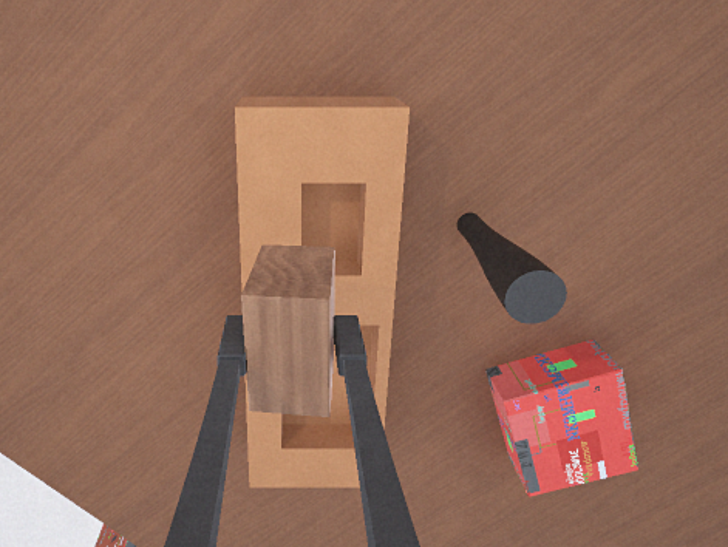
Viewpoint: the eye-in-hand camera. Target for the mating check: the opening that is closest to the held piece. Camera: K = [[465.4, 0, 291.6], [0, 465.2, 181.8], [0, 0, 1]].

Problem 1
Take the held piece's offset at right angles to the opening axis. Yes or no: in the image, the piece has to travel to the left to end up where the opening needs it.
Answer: No
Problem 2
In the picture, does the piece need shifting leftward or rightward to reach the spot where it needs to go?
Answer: It needs shifting rightward.
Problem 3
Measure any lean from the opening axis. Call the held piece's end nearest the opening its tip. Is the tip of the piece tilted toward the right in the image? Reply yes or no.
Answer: yes
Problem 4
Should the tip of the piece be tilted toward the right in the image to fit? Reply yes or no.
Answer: no
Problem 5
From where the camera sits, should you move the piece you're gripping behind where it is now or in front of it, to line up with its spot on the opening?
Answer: In front
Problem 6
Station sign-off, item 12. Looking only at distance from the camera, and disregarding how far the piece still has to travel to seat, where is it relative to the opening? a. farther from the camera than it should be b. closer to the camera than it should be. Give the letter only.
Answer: a
